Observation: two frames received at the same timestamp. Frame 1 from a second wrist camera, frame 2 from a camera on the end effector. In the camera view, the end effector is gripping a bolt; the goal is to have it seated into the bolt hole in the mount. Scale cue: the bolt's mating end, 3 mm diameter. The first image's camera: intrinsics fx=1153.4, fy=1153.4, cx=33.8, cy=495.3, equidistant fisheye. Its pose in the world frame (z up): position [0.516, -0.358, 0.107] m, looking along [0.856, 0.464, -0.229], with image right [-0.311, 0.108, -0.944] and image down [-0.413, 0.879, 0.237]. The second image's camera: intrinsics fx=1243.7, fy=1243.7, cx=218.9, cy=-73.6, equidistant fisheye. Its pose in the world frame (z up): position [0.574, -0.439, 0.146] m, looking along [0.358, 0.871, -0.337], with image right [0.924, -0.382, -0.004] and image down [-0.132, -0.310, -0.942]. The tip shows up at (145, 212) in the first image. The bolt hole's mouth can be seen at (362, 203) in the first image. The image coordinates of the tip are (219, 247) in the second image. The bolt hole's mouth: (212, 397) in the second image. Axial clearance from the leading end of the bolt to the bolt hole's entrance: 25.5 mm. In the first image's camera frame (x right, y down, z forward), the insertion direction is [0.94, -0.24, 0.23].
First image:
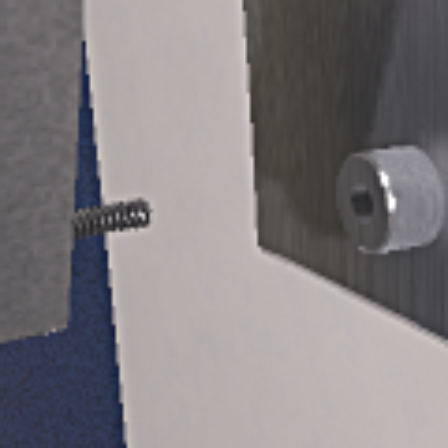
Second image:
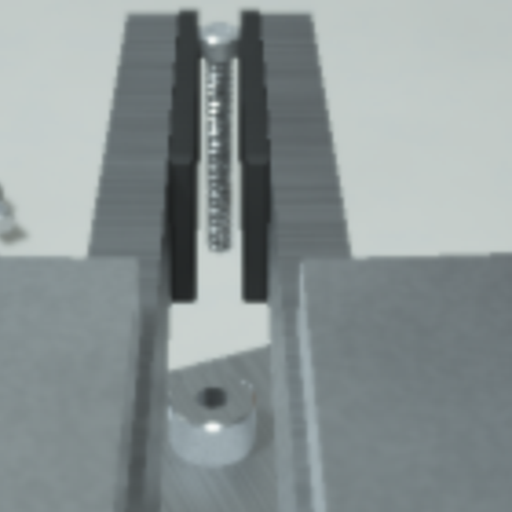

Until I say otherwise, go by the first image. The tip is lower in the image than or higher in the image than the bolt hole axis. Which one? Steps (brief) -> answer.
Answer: Tip at (145, 212), bolt hole at (362, 203)
Gap along the axis ≈ 25.5 mm
Pushed straight in, it lands at (362, 177)
Its miss has a component of 25.4 px up in the image
Scale that way ≈ 9.24 px/mm
Offset = 25.4 / 9.24 = 2.7 mm
Answer: Higher
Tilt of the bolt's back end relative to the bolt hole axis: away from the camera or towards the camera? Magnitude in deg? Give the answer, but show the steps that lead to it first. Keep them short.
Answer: If it were straight, the bolt would be seen about 68° from end-on
It's seen about 68° from end-on
Its back end leans 68 - 68 = 0°
Answer: 0 degrees
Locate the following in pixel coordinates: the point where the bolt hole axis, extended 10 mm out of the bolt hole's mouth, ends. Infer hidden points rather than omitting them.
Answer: (282, 216)
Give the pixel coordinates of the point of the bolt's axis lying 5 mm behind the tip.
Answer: (98, 220)
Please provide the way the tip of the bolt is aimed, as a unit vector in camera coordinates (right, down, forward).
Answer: [0.95, -0.23, 0.23]
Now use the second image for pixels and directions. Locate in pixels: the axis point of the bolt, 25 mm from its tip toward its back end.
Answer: (219, 50)
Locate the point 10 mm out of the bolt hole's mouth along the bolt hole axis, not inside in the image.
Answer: (211, 337)
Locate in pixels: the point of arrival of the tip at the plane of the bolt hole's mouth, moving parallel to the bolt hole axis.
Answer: (220, 411)
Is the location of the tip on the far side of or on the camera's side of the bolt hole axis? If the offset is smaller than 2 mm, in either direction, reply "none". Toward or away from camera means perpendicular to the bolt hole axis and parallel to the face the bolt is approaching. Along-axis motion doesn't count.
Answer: Camera's side
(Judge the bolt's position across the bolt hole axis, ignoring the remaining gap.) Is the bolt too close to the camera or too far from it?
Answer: Too close
